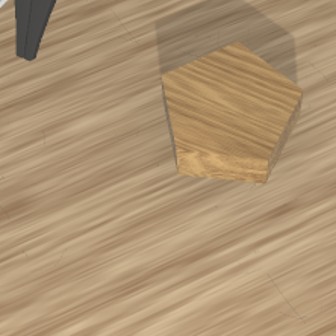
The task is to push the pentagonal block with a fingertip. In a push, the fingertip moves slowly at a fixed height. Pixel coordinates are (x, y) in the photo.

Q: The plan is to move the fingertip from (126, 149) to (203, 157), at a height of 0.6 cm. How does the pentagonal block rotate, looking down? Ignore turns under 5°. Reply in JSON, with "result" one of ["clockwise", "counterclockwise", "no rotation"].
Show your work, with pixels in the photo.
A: In the photo, it goes mostly right.
The center of mass is at (229, 115). Projected to the push's height, it's at (228, 122).
The push's line passes below the center of mass.
Pushing right, below the center of mass, turns it counterclockwise.
Answer: {"result": "counterclockwise"}
